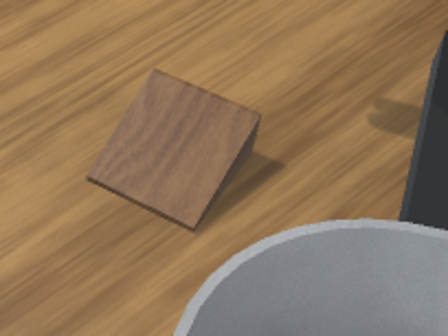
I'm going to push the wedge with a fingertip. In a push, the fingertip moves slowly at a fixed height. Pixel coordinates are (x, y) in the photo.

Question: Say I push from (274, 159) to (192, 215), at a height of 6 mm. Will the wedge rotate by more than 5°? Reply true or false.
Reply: true
